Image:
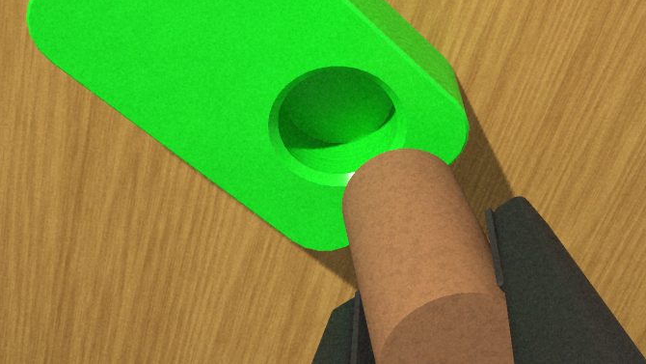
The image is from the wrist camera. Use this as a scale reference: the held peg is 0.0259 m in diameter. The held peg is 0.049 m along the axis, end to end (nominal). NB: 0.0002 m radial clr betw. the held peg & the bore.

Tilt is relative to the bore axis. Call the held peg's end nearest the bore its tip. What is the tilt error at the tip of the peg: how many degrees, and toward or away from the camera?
4° away from the camera

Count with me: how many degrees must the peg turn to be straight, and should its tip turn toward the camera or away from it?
4 degrees, toward the camera.

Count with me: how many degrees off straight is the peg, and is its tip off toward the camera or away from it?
4 degrees, away from the camera.

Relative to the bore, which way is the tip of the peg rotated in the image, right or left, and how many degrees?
Left, 7 degrees

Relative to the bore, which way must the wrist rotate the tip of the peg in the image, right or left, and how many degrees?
Right, 7 degrees

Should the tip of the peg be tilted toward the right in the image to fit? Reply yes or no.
yes

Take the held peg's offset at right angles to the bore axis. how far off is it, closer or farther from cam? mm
farther, 13 mm

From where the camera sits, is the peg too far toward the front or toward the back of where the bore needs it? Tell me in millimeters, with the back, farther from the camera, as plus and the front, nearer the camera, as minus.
+13 mm

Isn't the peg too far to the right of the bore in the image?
Yes

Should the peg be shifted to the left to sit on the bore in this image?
Yes

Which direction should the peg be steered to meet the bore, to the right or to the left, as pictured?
It should be steered to the left.
